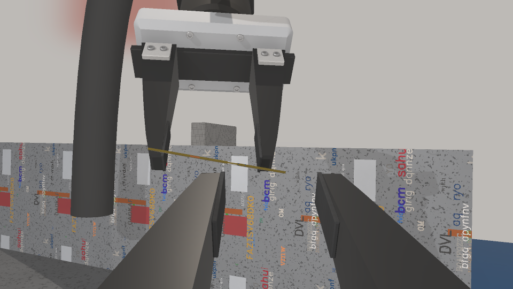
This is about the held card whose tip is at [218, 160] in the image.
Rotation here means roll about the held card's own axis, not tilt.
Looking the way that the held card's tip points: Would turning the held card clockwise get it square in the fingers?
yes
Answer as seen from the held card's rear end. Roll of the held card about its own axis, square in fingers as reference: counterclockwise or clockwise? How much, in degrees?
9° counterclockwise
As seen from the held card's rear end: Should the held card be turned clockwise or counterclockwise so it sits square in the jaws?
clockwise
